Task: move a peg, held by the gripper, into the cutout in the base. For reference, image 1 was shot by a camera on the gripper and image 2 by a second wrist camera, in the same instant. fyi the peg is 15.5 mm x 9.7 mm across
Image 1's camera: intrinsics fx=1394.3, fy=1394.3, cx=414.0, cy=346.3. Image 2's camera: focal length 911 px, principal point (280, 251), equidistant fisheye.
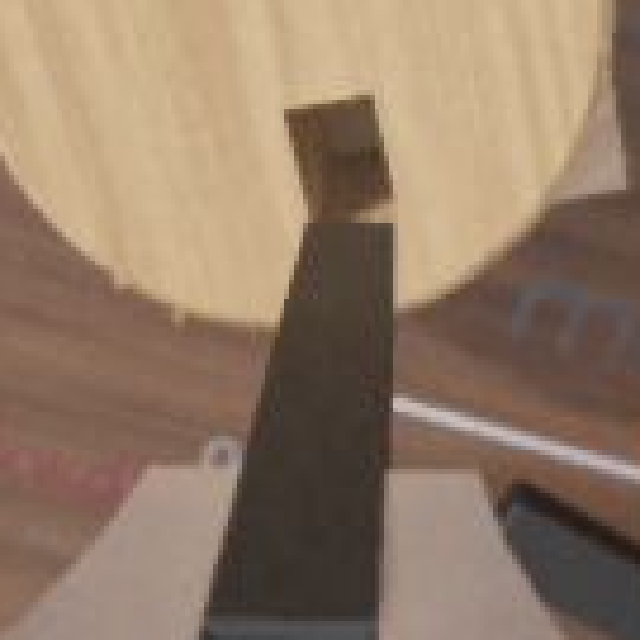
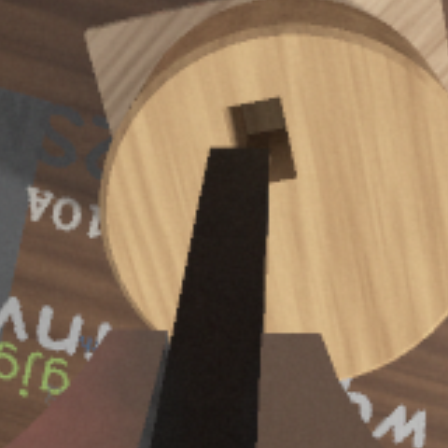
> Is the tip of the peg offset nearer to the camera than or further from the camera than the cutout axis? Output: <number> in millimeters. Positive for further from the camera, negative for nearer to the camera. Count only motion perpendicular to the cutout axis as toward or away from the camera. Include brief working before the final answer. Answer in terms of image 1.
Image 1: leading end at (351, 287), cutout at (342, 166)
Image 2: leading end at (239, 189), cutout at (260, 143)
Let g be the gap along the axis, d the offset away from image 1's camera, and s the offset to the right in image 1
s ≈ 3.0 mm
In image 1 it looks 12.8 mm out along the axis: 0.3 g + 0.95 d - 0.03 s = 12.8
In image 2 it looks 7.9 mm out along the axis: 0.3 g - 0.95 d - 0.07 s = 7.9
Solving: g = 35.0 mm, d = 2.5 mm
Answer: 2.5

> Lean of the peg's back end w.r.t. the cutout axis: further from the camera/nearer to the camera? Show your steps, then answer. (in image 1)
Leading end at (351, 287)
50 mm back along its center line: (323, 498)
If it were straight, that would be at (322, 531)
The difference has a component of 31.8 px nearer to the camera
At about 11.23 px/mm, that's 31.8 / 11.23 = 2.8 mm
Its back end leans asin(2.8 / 50) = 3° that way, so its leading end points further from the camera
Answer: Nearer

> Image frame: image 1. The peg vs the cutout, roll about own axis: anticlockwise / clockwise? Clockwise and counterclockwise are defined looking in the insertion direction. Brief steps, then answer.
Across its leading end, its midline runs from (313, 286) to (389, 288)
Matched to the cutout, that would run from (314, 294) to (388, 280)
So it's rolled about 13° clockwise
Answer: Clockwise

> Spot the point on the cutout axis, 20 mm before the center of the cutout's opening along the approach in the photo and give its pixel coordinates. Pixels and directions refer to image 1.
(334, 216)

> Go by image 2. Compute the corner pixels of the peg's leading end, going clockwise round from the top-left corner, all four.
(214, 149), (265, 150), (264, 228), (215, 227)

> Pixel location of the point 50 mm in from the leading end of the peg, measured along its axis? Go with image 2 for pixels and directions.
(221, 360)

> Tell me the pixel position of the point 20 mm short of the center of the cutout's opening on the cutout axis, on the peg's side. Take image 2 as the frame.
(257, 176)

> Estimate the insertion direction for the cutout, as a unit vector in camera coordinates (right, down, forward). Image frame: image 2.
[0.00, -0.41, 0.91]

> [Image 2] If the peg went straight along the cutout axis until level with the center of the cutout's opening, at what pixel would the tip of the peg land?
(247, 129)

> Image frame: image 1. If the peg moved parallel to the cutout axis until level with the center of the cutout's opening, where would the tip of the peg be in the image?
(362, 188)
